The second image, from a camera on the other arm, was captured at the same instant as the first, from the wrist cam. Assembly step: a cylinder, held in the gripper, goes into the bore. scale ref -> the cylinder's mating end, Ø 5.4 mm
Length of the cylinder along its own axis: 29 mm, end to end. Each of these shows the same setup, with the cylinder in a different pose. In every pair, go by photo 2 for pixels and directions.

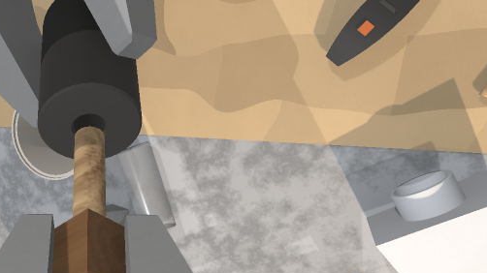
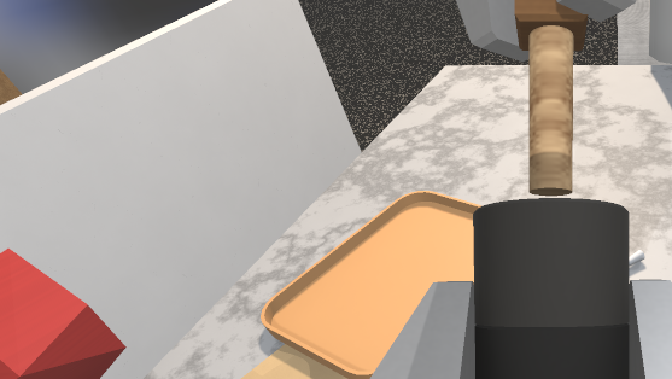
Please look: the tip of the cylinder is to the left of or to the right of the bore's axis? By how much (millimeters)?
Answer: 0.0 mm
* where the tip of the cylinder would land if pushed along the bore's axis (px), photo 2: x=550, y=211
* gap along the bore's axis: 2.4 mm

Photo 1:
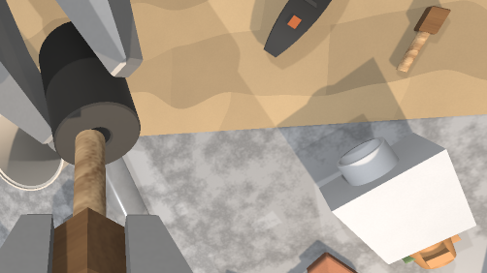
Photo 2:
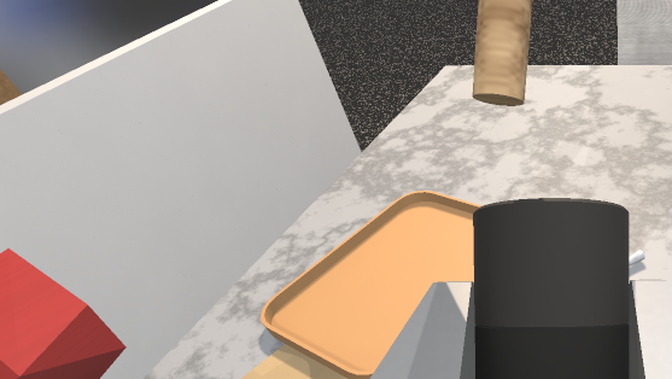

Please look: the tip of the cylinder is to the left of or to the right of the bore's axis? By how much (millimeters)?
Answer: left, 5.8 mm
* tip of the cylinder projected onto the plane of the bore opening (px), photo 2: x=499, y=197
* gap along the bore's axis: 10.0 mm

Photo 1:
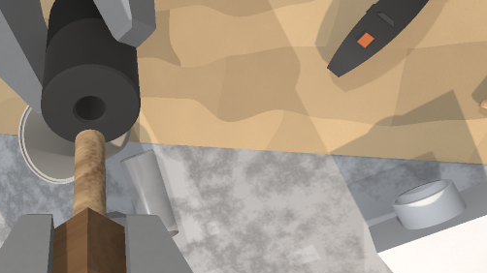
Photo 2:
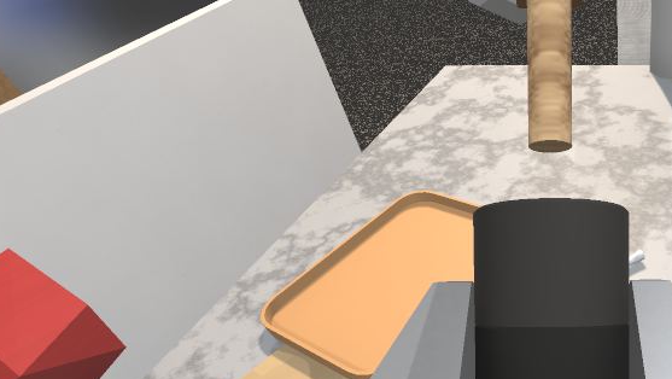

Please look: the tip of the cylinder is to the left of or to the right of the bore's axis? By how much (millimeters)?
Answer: 0.0 mm
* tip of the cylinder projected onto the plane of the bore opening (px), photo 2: x=550, y=211
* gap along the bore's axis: 7.9 mm

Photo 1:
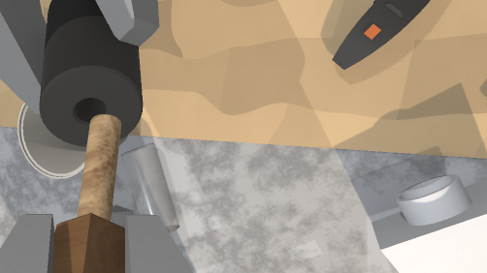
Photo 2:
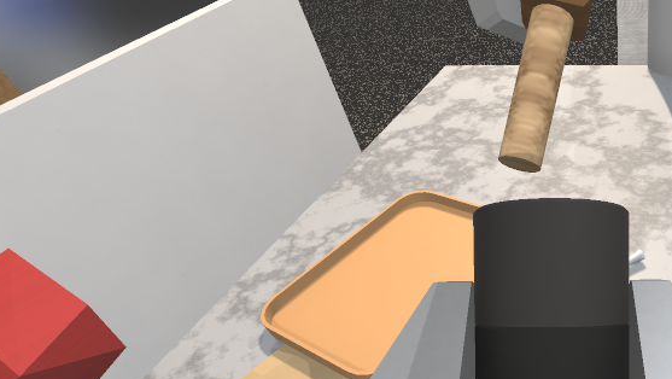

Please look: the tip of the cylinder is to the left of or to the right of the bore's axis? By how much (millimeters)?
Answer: left, 3.8 mm
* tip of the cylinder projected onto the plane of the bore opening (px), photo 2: x=520, y=212
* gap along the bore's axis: 5.8 mm
